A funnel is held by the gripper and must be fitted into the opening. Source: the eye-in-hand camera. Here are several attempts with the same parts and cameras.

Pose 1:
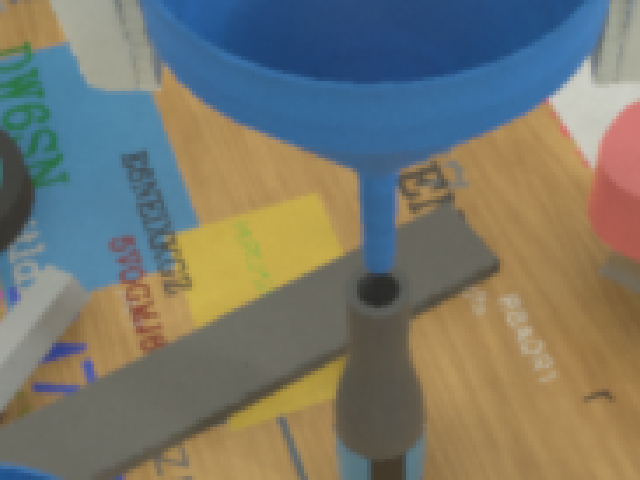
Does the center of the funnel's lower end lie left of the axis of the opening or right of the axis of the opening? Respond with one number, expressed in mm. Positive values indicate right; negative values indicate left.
0.2
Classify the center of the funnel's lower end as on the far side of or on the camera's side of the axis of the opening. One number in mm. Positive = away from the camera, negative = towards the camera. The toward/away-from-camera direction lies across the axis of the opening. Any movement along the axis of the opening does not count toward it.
-1.4
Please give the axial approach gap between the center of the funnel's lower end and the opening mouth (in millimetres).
10.2 mm

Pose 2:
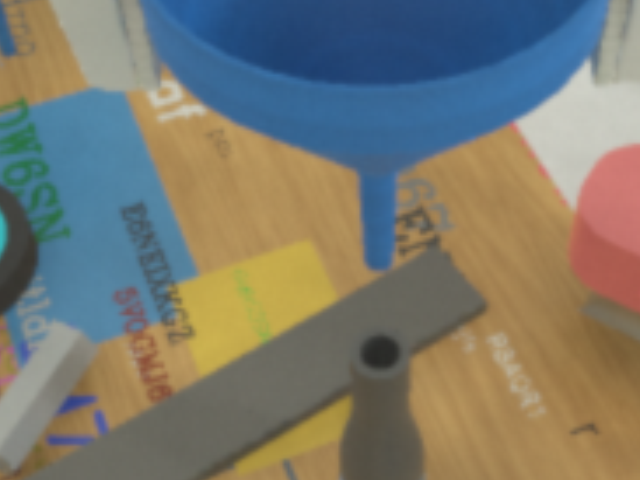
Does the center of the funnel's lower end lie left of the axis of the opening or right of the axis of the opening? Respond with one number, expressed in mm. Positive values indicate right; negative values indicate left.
0.0
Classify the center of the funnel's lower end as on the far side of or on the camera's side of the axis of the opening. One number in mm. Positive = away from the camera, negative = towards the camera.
0.0
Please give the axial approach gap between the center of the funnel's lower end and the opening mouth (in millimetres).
29.7 mm

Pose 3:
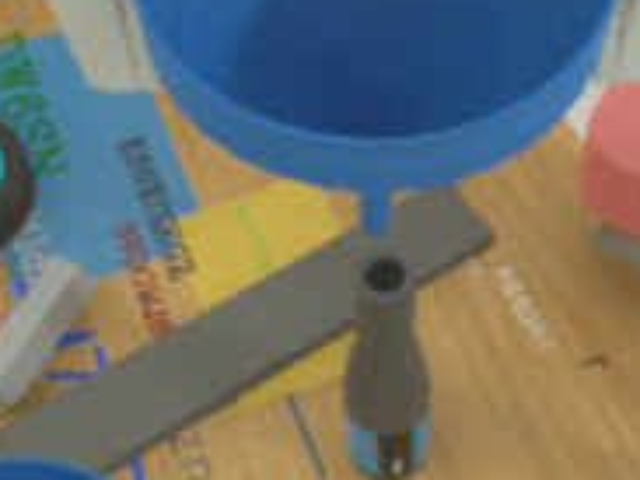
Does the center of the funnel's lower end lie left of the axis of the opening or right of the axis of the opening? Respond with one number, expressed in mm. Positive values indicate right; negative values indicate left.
-1.4
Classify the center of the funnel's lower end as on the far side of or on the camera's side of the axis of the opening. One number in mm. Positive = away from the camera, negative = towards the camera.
-0.5
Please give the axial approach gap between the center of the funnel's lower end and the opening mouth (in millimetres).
16.2 mm

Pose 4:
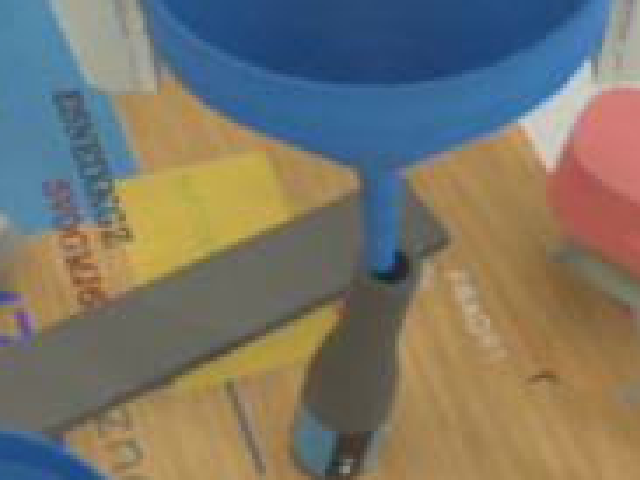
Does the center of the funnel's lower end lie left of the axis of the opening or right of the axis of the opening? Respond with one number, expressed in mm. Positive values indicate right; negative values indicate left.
-1.9
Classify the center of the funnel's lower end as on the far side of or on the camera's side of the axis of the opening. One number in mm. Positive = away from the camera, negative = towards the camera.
-2.1
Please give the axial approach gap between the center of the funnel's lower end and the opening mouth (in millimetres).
3.4 mm

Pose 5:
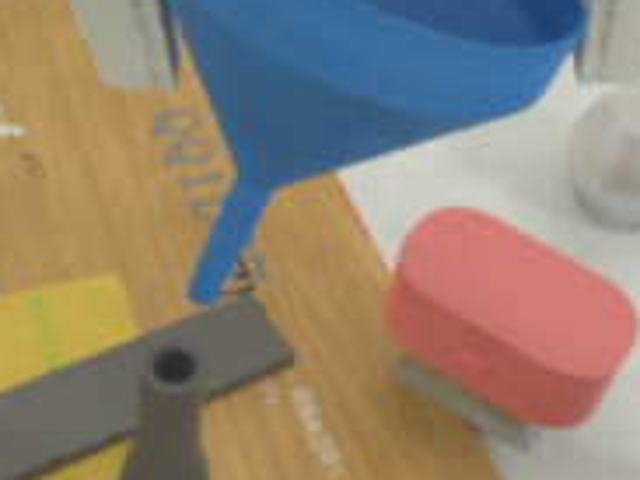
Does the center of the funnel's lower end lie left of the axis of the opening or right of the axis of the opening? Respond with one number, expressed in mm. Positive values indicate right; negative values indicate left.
3.4
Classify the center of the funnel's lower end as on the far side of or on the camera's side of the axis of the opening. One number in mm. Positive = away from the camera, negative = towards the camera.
-3.1
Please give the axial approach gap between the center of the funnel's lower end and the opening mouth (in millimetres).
23.5 mm
